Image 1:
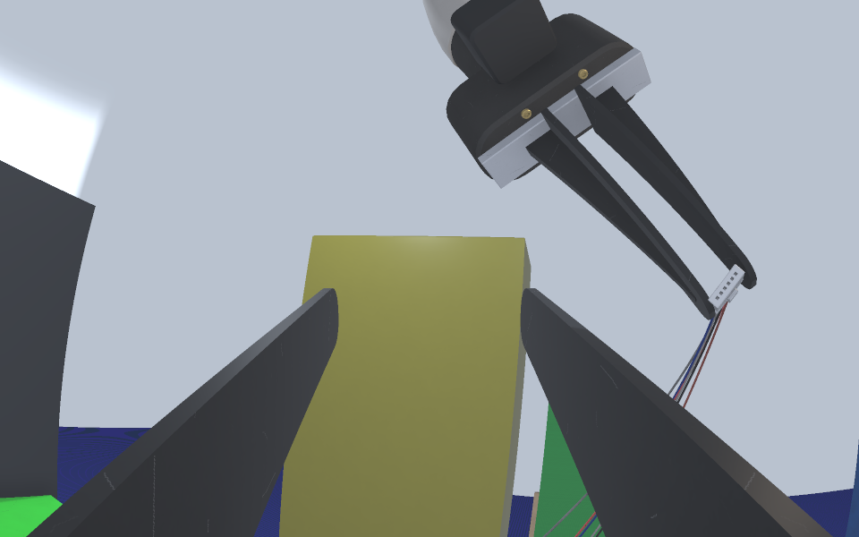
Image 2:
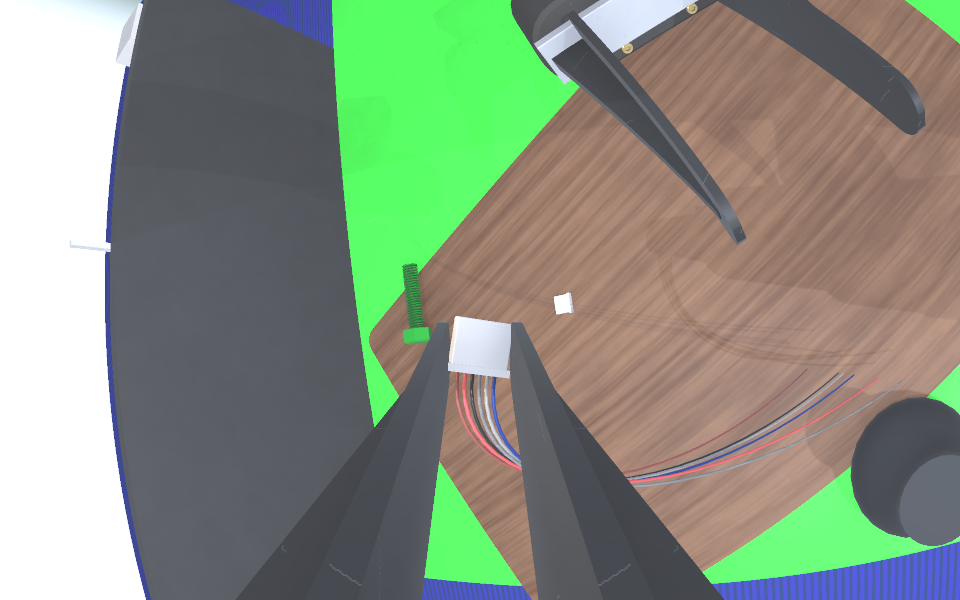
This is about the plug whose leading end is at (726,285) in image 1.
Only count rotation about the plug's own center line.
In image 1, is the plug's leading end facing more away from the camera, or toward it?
Toward
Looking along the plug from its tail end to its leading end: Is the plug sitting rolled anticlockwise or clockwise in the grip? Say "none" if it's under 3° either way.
Clockwise
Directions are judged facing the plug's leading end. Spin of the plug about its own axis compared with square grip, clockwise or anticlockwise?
Anticlockwise
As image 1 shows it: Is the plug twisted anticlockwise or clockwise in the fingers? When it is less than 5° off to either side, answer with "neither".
Anticlockwise
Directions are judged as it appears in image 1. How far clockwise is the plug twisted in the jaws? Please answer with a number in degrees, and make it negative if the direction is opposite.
-15
